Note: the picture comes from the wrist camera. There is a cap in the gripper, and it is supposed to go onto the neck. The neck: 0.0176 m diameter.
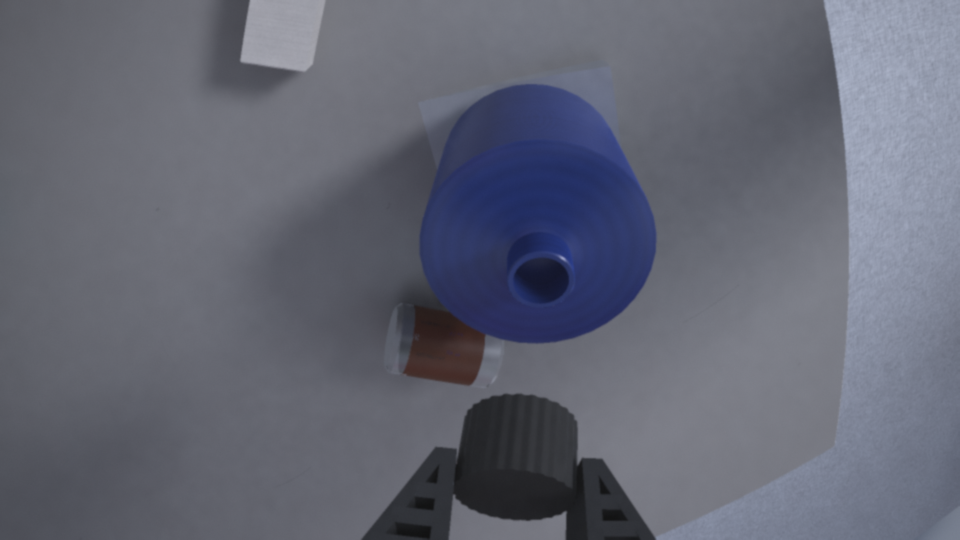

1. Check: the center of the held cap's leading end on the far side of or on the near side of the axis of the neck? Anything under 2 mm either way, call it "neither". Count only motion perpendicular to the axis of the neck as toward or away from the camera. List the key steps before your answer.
Leading end at (520, 426), neck at (541, 281)
Gap along the axis ≈ 43.2 mm
Pushed straight on, it lands at (519, 297)
Its miss has a component of 15.3 px to the far side
Scale that way ≈ 3.13 px/mm
Offset = 15.3 / 3.13 = 4.9 mm
So: far side
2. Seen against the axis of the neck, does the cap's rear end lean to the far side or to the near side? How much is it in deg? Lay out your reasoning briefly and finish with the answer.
Leading end at (520, 426)
10 mm back along its center line: (516, 470)
If it were straight, that would be at (521, 467)
The difference has a component of 3.5 px to the far side
At about 2.99 px/mm, that's 3.5 / 2.99 = 1.2 mm
Its rear end leans asin(1.2 / 10) = 7° that way, so its leading end points to the near side
So: 7 degrees to the far side
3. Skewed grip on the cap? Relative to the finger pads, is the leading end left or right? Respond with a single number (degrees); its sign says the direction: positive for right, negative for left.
4
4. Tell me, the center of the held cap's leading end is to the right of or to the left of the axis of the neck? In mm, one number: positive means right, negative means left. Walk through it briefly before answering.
Leading end at (520, 426), neck at (541, 281)
Gap along the axis ≈ 43.2 mm
Pushed straight on, it lands at (519, 297)
Its miss has a component of 22.7 px left
Scale that way ≈ 3.86 px/mm
Offset = 22.7 / 3.86 = 5.9 mm
So: -5.9
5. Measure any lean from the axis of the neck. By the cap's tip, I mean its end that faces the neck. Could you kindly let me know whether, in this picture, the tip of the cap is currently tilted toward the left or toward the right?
The tip is tilted toward the right.
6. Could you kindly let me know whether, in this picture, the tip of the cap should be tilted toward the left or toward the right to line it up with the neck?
The tip should be tilted toward the left.
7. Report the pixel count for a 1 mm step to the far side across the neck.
3.2
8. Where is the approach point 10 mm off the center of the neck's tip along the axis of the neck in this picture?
(543, 305)
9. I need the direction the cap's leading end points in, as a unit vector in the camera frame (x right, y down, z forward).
[0.13, -0.65, 0.75]
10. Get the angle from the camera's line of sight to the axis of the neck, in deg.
35
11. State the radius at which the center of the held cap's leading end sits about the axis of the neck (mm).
7.6
